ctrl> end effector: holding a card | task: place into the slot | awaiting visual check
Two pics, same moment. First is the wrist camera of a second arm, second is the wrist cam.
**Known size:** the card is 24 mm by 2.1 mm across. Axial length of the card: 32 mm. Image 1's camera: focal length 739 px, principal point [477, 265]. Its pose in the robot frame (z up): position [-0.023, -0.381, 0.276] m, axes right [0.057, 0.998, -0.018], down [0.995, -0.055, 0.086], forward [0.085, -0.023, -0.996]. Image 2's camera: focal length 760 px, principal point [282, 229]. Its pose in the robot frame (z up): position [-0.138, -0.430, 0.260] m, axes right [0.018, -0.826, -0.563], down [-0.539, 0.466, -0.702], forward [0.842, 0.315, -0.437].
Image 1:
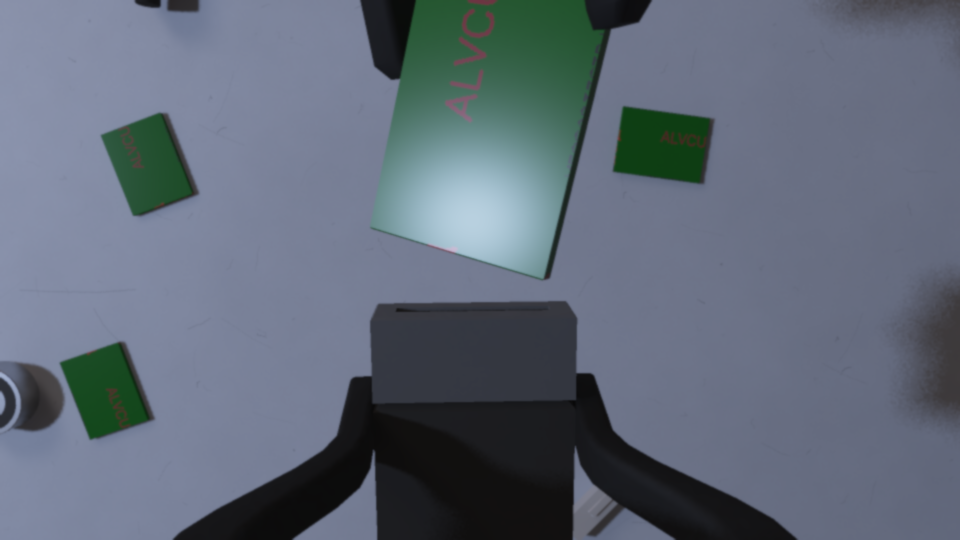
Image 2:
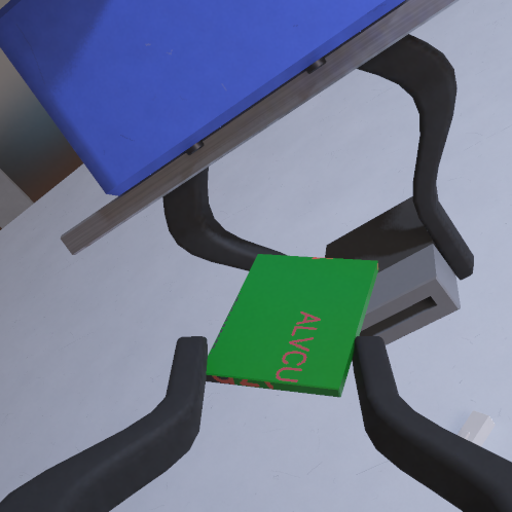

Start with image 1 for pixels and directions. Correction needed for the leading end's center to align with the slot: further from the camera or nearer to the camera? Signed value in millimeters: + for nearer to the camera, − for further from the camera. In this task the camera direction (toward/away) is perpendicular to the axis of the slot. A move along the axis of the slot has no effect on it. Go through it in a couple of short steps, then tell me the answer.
Image 1: leading end at [455, 252], slot at [473, 308]
Image 2: leading end at [317, 260], slot at [385, 324]
Let g be the gap along the axis, d the offset away from image 1's camera, and s the offset to the right in image 1
s ≈ -2.4 mm
In image 1 it looks 6.7 mm out along the axis: 0.97 g + 0.24 d = 6.7
In image 2 it looks -12.1 mm out along the axis: 0.59 g + 0.68 d + 0.43 s = -12.1
Solving: g = 13.9 mm, d = -28.4 mm
Answer: -28.4
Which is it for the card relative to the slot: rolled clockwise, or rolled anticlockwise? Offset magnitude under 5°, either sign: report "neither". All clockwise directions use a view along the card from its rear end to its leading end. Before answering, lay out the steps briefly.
Across its leading end, its midline runs from [374, 228] to [546, 280]
Matched to the slot, that would run from [356, 231] to [552, 274]
So it's rolled about 29° clockwise
Answer: Clockwise
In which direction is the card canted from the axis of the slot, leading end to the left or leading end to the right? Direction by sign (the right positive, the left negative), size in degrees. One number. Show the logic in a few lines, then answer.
Leading end at [455, 252]
20 mm back along its center line: [492, 86]
If it were straight, that would be at [453, 81]
The difference has a component of 39.5 px to the right
At about 8.67 px/mm, that's 39.5 / 8.67 = 4.6 mm
Its rear end leans asin(4.6 / 20) = 13° that way, so its leading end points to the left
Answer: -13
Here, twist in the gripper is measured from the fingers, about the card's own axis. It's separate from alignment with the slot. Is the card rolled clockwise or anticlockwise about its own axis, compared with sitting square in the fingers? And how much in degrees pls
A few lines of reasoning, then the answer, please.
Across its leading end, its midline runs from [374, 228] to [546, 280]
Square in the fingers, that would run from [385, 228] to [537, 281]
So it's rolled about 11° anticlockwise
Answer: Anticlockwise, 11°
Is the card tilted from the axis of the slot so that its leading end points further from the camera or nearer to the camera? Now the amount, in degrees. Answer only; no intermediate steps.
Nearer, 1°
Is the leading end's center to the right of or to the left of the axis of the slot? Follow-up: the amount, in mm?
Left, 2.4 mm
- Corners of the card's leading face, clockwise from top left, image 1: [369, 228], [378, 228], [549, 279], [543, 280]
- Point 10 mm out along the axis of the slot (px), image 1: [472, 247]
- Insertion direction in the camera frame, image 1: [0.01, 0.98, 0.18]
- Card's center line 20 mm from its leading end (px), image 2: [288, 333]
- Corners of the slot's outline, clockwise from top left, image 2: [336, 343], [430, 295], [437, 305], [343, 352]
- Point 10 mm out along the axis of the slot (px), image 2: [385, 353]
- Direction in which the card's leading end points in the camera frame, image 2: [0.28, -0.60, 0.75]
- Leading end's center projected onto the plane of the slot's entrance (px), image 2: [322, 225]
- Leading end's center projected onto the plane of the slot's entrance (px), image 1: [456, 364]
